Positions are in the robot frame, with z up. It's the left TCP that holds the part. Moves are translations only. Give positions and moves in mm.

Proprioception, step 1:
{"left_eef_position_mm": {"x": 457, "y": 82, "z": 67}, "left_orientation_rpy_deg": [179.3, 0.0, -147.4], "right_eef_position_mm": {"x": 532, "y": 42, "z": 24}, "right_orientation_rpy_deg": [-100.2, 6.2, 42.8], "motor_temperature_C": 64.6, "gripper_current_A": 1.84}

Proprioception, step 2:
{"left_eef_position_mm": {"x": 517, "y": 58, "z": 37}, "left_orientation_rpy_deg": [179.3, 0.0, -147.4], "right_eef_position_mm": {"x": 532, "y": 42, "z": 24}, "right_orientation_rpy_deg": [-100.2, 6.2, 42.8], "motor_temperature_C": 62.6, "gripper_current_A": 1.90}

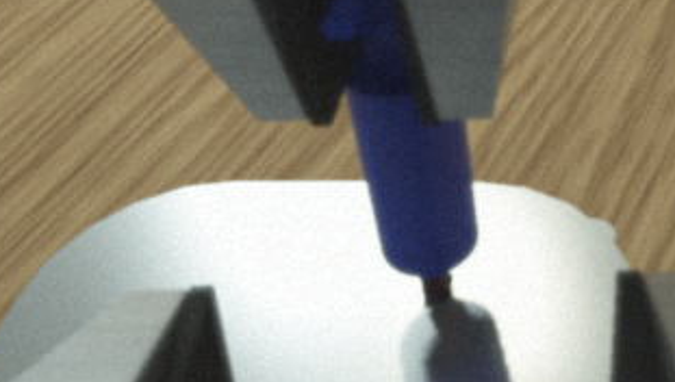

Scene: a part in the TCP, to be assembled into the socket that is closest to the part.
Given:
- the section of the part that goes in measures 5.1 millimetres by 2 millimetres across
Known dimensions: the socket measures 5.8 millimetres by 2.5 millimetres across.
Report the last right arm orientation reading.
[-100.2, 6.2, 42.8]
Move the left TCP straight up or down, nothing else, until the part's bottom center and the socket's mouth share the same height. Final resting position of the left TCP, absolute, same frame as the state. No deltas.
{"x": 517, "y": 58, "z": 36}
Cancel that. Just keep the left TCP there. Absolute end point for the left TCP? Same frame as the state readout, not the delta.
{"x": 517, "y": 58, "z": 37}
